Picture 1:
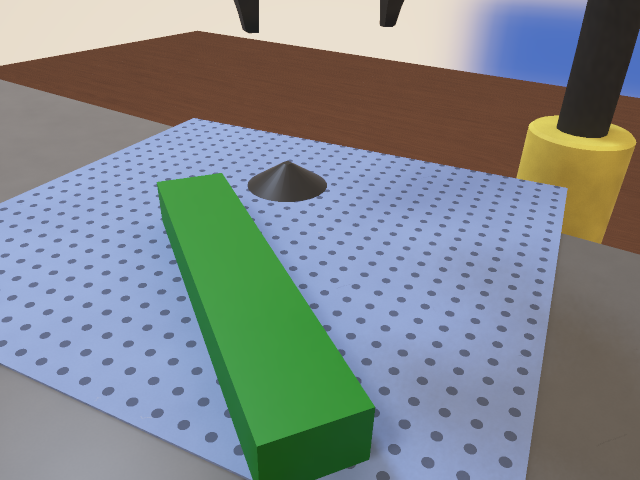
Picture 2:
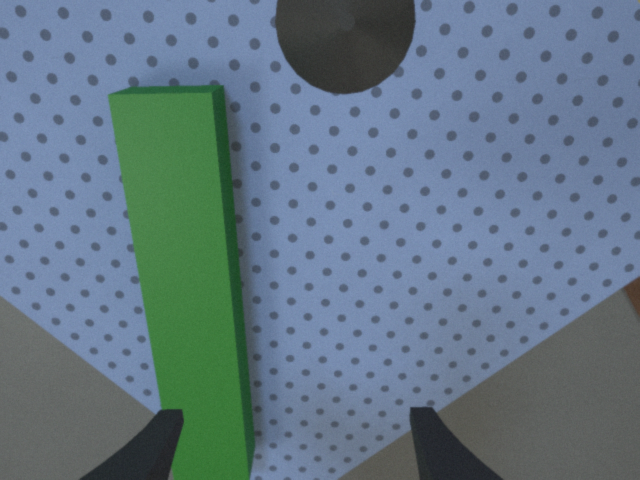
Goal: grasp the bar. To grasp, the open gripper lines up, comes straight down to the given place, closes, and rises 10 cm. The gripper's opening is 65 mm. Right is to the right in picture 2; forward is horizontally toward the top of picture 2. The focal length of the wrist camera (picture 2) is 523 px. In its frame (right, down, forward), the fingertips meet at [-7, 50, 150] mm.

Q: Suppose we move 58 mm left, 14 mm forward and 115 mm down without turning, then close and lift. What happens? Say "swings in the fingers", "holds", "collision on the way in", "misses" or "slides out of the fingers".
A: holds

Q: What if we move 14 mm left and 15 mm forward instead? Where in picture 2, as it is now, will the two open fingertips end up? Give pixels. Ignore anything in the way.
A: [127, 370] and [362, 367]
